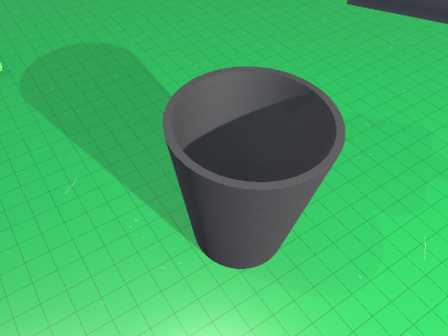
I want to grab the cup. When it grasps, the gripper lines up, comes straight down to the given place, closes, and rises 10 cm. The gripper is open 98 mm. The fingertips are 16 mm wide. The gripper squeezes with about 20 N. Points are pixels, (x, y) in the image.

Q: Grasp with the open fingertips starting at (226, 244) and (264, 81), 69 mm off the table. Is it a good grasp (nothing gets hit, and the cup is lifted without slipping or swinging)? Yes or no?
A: Yes
